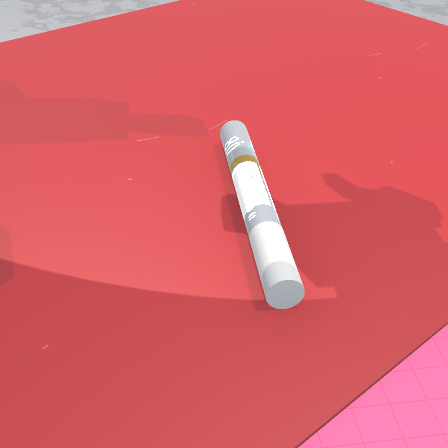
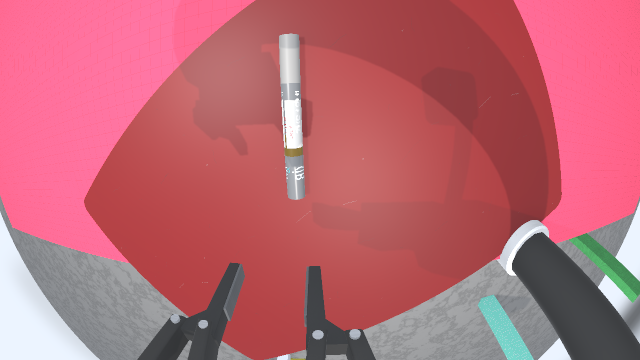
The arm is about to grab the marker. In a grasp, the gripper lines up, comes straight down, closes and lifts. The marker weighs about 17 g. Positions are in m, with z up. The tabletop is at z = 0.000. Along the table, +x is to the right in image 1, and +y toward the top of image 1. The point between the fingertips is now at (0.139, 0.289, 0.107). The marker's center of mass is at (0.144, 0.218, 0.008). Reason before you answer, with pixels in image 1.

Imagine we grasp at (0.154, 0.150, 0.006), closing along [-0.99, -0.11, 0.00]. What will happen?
Open fingertips: (242, 298) and (330, 292)
Their height above the table: 0.006 m
Way in: clear.
The fingers overlap it by 0.010 m from their tips.
Width at the pads: 0.015 m
Once gripped, the pads press on it head-on.
Weight: about 17 g
Center of mass: (254, 199), 0.068 m horizontally from the middle of where it's gripped
The pads can hold that.
Answer: It's held firmly, and lifts cleanly.
